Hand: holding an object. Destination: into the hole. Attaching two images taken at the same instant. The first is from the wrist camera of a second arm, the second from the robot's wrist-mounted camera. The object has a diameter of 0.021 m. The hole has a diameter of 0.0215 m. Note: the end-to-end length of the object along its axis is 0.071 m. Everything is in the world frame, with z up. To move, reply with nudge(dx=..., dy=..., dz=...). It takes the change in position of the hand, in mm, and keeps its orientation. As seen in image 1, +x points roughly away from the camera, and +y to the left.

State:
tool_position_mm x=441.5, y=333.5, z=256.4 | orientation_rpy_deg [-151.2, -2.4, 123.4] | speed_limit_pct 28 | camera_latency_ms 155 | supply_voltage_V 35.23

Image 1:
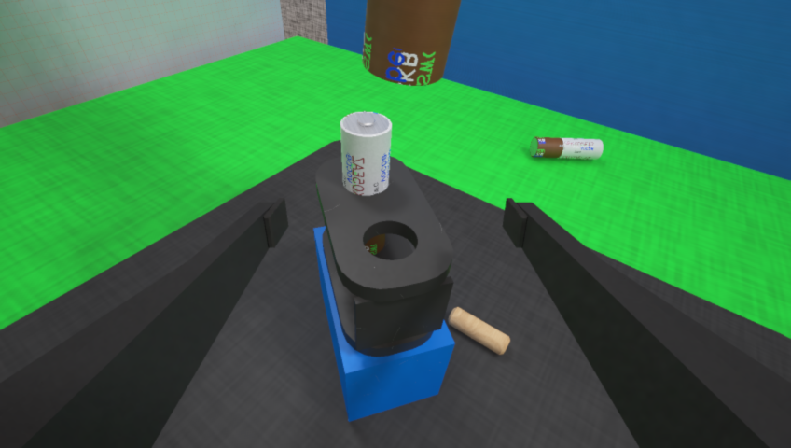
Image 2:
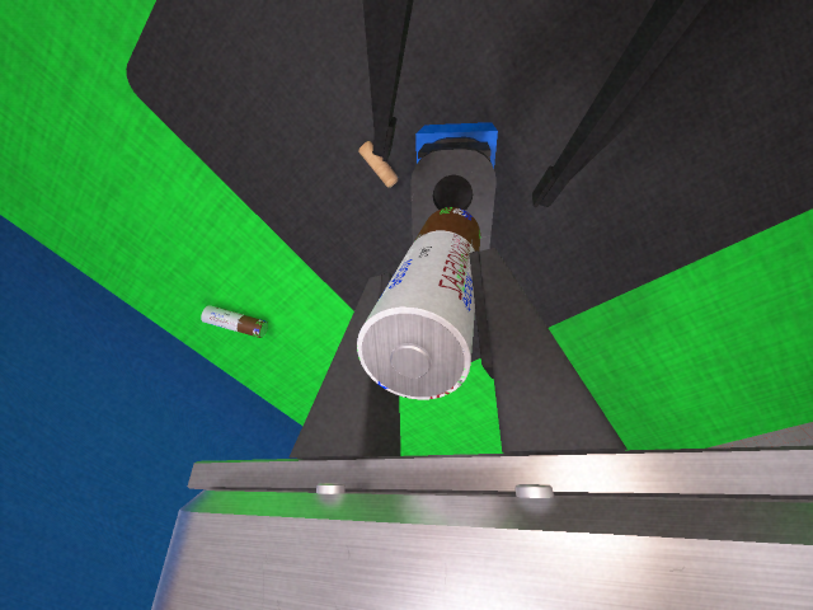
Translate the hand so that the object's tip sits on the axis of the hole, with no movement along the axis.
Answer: nudge(dx=4.1, dy=-0.3, dz=0.0)

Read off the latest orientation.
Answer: [-151.2, -2.4, 123.4]
